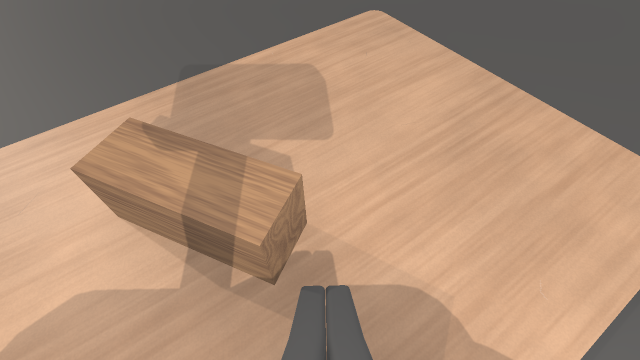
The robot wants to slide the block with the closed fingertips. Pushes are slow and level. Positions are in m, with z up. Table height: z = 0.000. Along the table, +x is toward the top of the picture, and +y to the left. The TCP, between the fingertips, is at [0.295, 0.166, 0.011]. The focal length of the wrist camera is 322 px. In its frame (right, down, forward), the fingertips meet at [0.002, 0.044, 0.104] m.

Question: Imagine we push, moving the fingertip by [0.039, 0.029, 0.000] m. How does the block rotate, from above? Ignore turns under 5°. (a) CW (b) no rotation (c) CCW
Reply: c

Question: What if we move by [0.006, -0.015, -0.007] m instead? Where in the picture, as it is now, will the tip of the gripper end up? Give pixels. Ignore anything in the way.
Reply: [368, 302]

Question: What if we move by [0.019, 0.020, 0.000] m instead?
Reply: [270, 258]
